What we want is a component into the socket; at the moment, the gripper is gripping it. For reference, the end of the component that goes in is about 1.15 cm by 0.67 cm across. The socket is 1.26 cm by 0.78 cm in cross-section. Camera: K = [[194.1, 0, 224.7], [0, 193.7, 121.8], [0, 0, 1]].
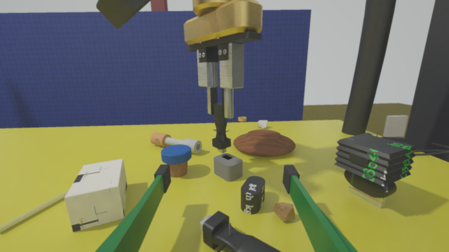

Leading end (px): [221, 151]
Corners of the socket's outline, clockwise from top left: [221, 156], [226, 155], [232, 157], [228, 159]
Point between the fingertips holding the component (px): [220, 115]
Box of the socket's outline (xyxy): [221, 155, 232, 159]
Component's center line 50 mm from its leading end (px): [220, 114]
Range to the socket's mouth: 25.4 cm
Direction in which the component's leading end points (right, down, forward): [0.04, 0.97, 0.26]
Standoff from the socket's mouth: 5 mm
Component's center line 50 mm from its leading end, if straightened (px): [221, 114]
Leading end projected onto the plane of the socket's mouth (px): [221, 154]
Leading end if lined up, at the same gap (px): [227, 154]
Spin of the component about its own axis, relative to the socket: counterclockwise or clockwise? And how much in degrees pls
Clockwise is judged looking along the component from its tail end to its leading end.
Can't tell exactly from this view: somewhere between 14 degrees clockwise and 40 degrees counterclockwise. I'd look again from closer, or from another side.
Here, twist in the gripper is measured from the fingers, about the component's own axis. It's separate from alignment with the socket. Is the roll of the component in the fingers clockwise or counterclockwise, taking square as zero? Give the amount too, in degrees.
Can't tell exactly from this view: probably between 30 degrees clockwise and 24 degrees counterclockwise. I'd look again from closer, or from another side.
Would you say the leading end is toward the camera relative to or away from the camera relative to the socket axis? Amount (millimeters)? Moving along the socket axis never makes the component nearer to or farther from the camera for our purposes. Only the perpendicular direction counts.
Can't tell exactly from this view: somewhere between 2 mm toward and 12 mm away. A closer look or another angle would help.
